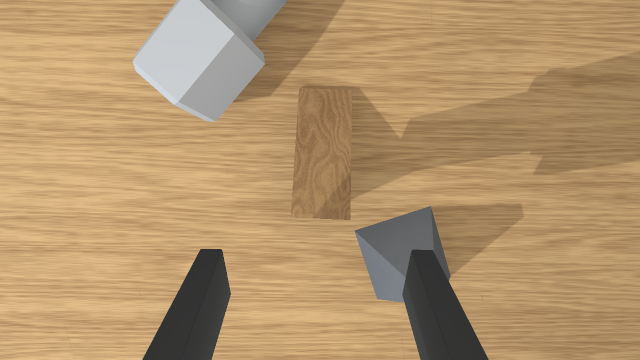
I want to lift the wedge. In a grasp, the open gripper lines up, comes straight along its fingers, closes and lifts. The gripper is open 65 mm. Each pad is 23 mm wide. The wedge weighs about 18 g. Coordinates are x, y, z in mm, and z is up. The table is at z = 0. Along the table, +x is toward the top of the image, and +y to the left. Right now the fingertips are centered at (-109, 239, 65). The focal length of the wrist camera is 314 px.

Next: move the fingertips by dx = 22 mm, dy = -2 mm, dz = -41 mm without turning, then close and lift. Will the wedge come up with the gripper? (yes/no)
yes
